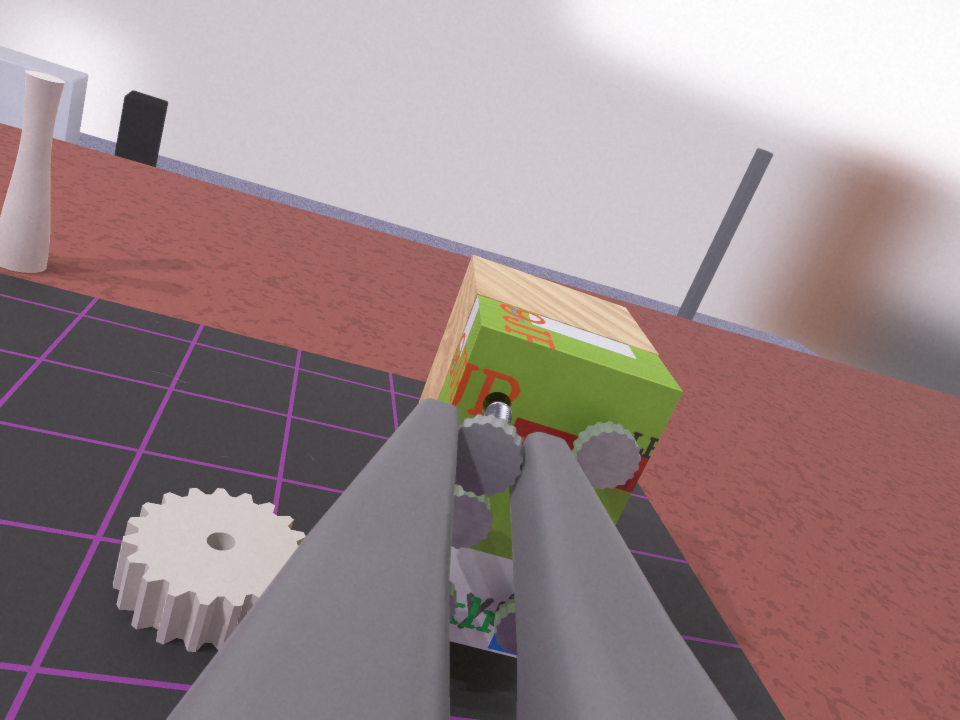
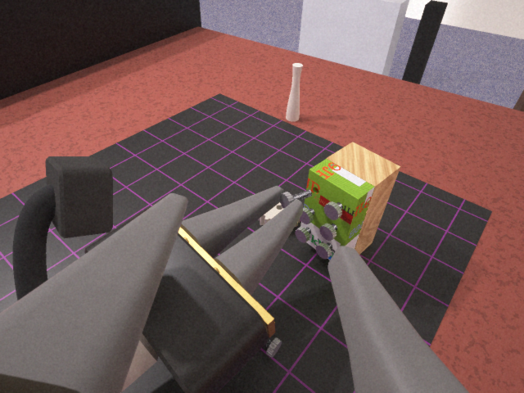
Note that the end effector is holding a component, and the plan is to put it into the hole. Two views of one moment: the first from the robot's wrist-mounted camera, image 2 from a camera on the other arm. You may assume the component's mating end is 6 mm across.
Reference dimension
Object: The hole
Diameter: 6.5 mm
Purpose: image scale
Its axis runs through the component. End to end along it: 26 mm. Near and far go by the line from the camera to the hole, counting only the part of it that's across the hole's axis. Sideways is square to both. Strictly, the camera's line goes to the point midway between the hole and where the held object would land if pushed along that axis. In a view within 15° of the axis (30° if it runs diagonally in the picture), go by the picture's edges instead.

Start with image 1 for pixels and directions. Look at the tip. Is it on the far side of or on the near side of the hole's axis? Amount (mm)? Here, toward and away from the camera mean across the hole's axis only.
1.1 mm to the near side
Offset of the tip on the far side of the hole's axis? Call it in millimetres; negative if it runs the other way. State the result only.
-1.1
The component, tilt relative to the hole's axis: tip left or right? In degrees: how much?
9 deg right
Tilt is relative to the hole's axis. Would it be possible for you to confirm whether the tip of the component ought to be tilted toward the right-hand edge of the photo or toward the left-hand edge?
It ought to be tilted toward the left-hand edge.
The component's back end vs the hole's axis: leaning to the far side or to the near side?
Near side
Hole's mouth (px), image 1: [497, 404]
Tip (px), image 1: [498, 414]
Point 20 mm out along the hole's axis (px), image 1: [503, 448]
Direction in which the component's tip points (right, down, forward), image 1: [0.13, -0.26, 0.96]
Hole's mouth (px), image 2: [315, 190]
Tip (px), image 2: [309, 192]
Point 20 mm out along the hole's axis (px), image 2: [299, 201]
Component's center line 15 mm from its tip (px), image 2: [295, 198]
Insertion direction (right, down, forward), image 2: [0.73, -0.45, 0.52]
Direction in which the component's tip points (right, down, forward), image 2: [0.85, -0.29, 0.44]
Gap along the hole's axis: 7.0 mm
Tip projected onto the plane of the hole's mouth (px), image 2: [315, 189]
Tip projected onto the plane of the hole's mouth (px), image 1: [496, 400]
